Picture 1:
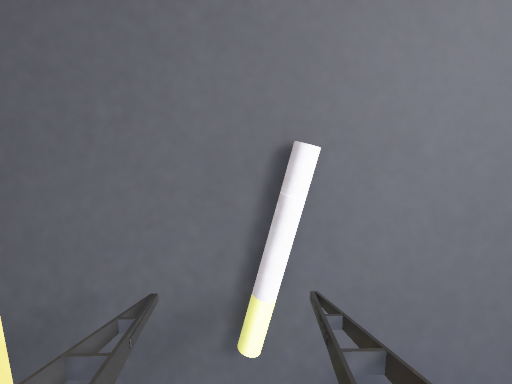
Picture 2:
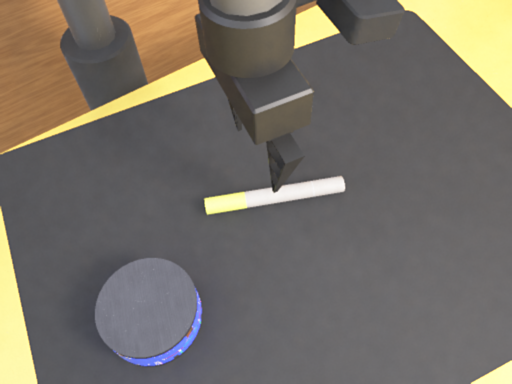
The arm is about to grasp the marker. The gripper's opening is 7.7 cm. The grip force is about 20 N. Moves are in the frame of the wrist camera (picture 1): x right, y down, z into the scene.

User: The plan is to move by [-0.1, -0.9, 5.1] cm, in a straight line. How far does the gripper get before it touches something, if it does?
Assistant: About 4.6 cm
